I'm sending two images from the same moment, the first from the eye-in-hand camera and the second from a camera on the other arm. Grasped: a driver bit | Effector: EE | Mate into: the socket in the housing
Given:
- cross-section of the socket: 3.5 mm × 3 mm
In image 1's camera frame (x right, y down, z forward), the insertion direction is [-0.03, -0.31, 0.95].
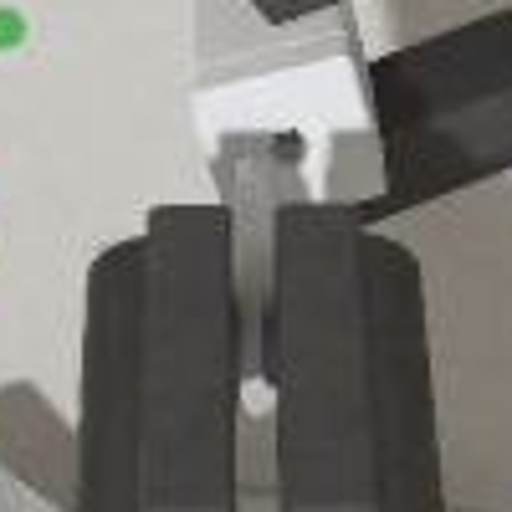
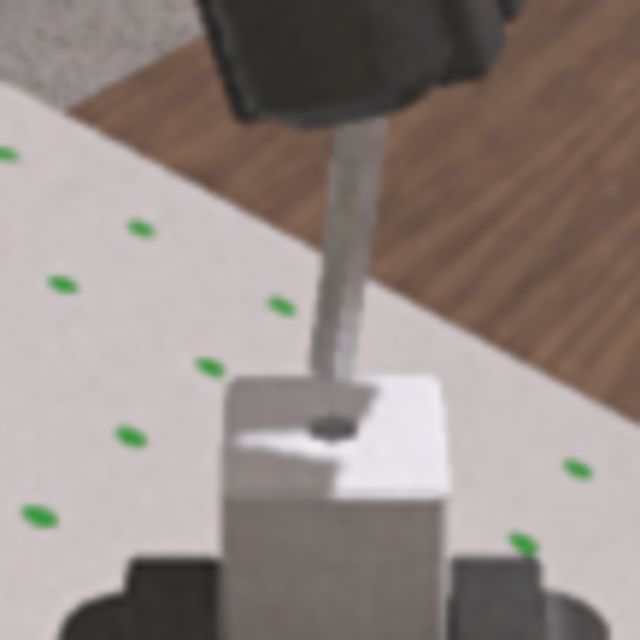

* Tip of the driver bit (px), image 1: (250, 172)
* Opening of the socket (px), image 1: (289, 147)
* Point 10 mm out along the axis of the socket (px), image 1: (295, 211)
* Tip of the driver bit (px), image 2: (330, 369)
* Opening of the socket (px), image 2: (333, 429)
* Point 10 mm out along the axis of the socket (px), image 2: (333, 276)
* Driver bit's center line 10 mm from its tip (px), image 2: (350, 220)
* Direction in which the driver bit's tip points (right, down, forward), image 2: [-0.11, 0.92, 0.37]
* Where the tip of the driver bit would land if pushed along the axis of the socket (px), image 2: (330, 400)
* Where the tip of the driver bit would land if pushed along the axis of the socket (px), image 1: (249, 159)
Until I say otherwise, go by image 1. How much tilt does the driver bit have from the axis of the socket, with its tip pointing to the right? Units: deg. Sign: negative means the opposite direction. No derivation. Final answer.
0
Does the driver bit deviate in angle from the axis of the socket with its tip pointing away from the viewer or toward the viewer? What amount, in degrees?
Away, 7 degrees
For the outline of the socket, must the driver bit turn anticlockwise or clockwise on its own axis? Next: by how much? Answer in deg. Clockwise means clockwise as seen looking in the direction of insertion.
Can't tell exactly from this view: probably between 10 degrees clockwise and 22 degrees anticlockwise. A closer look or another angle would help.
